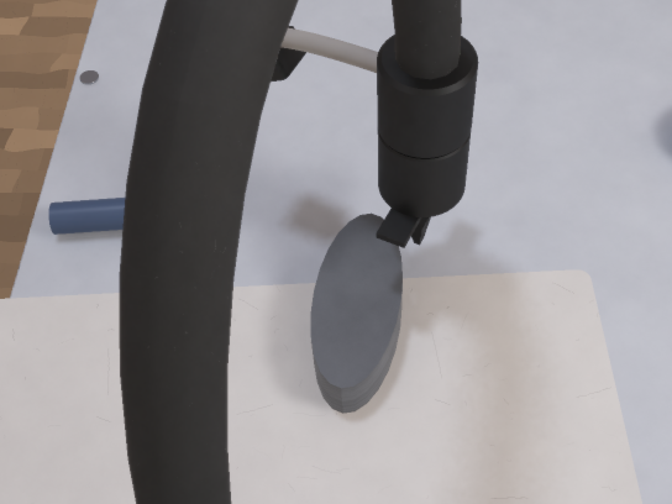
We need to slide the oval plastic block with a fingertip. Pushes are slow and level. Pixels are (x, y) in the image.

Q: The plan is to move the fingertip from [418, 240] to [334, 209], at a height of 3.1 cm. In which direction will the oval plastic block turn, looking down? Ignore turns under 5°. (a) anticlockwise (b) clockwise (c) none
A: a
